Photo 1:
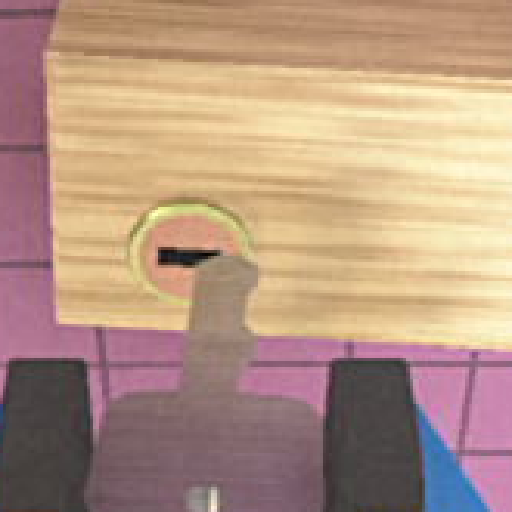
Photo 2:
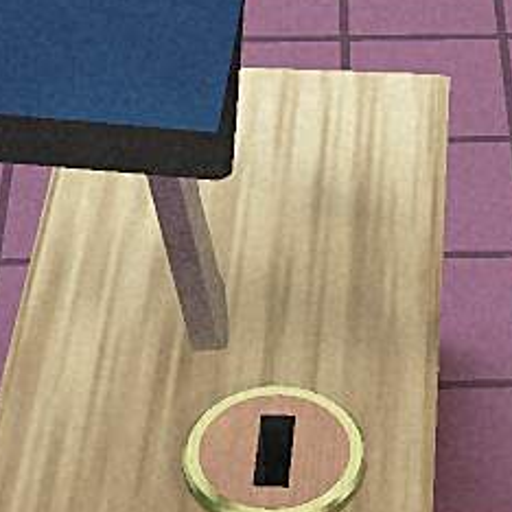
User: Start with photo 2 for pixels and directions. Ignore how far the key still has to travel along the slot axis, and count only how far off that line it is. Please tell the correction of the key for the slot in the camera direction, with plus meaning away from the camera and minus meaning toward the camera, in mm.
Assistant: -6.2 mm
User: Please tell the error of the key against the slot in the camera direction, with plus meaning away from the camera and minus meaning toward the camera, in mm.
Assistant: +6.2 mm
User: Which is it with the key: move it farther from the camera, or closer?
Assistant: Move it closer to the camera, 6.2 mm.
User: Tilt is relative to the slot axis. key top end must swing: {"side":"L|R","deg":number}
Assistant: {"side":"R","deg":6}
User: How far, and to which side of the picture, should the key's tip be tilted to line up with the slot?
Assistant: 6° to the left
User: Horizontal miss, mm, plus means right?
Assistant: -4.8 mm
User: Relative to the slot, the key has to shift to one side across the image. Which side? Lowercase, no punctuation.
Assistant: right
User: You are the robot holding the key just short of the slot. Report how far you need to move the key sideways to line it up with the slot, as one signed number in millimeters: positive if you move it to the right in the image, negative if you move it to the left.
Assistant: +4.8 mm
